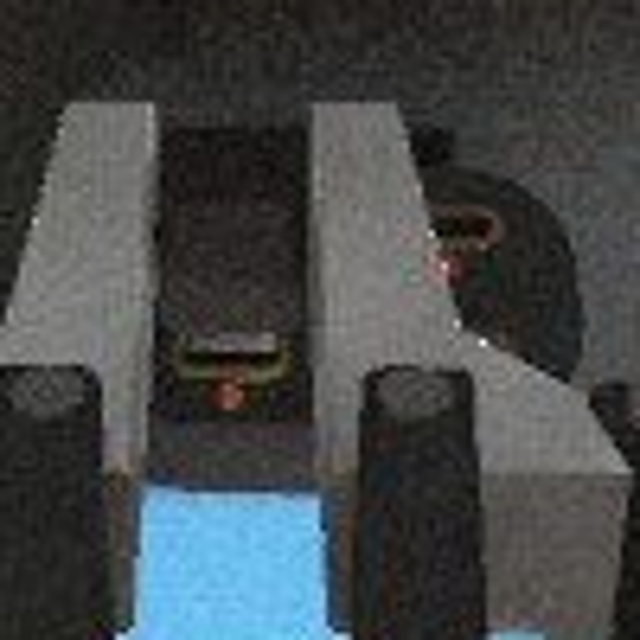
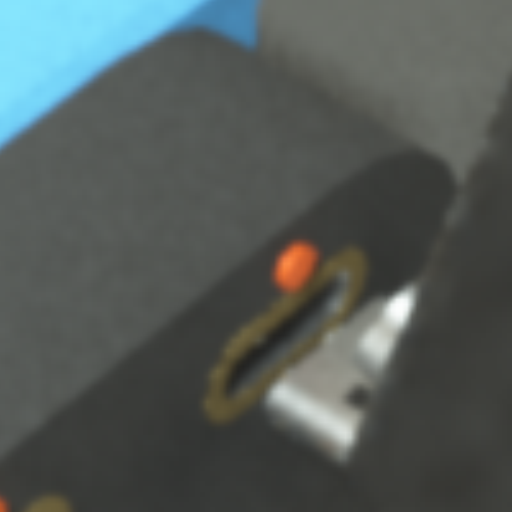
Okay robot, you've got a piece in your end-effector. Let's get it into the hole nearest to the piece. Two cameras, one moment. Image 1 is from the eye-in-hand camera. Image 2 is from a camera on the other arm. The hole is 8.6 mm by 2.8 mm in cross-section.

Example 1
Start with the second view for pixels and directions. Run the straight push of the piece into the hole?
Yes. It's lined up and straight, so push it straight in.
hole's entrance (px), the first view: (231, 354)
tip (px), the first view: (231, 341)
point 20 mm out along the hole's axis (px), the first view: (231, 217)
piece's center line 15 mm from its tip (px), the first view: (231, 239)
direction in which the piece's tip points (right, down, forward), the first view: [0.01, 0.67, 0.74]
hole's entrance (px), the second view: (286, 335)
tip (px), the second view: (322, 357)
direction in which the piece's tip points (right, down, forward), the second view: [-0.75, -0.48, 0.46]
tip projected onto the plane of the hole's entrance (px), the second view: (286, 335)
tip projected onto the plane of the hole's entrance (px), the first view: (231, 354)
